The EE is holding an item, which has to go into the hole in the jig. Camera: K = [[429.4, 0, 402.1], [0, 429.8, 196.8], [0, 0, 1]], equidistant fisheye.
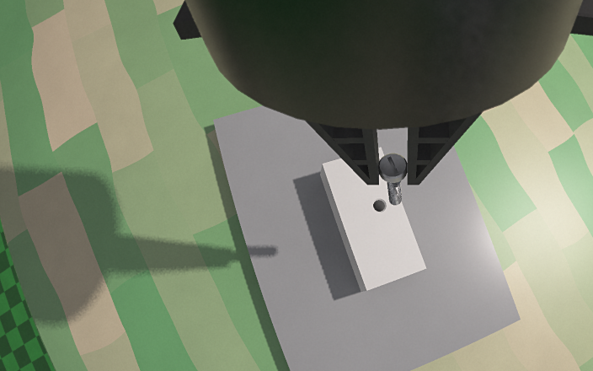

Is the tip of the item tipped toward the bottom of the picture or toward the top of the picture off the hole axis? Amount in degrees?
down, 9°
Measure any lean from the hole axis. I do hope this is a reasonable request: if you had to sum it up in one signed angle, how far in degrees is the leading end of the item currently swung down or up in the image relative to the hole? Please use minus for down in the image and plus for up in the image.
-9°
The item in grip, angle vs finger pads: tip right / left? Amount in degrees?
right, 1°
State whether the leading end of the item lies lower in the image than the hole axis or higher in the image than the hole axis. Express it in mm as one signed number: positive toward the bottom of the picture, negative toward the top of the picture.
7.7
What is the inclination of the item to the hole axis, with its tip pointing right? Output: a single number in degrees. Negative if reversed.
15
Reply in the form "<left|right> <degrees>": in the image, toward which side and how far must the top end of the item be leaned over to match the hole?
right 15
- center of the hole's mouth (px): [379, 205]
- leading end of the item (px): [395, 199]
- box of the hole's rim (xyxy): [373, 199, 385, 211]
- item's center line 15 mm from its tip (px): [394, 182]
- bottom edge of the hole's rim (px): [379, 211]
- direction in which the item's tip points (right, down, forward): [0.02, 0.41, 0.91]
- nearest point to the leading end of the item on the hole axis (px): [400, 180]
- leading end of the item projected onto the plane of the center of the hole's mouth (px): [375, 221]
